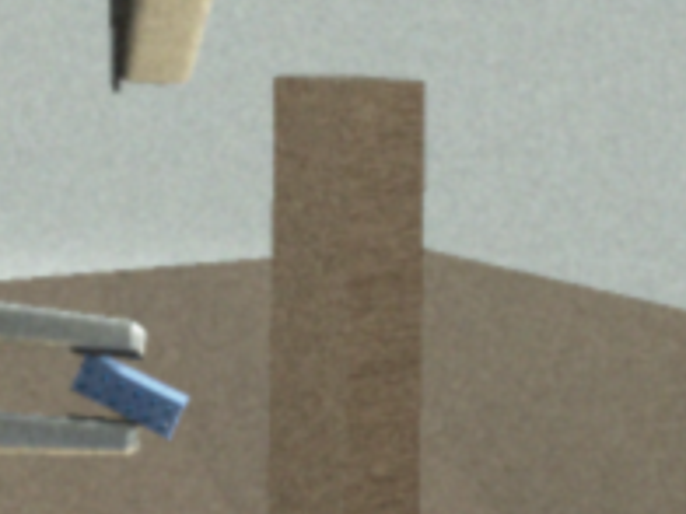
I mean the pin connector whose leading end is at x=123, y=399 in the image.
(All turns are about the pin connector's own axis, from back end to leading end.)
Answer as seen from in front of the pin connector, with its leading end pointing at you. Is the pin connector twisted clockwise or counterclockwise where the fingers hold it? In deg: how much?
clockwise, 22°

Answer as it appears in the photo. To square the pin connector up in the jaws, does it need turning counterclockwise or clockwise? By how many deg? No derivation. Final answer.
counterclockwise, 22°

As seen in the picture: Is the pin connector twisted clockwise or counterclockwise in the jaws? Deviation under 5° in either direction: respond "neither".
clockwise
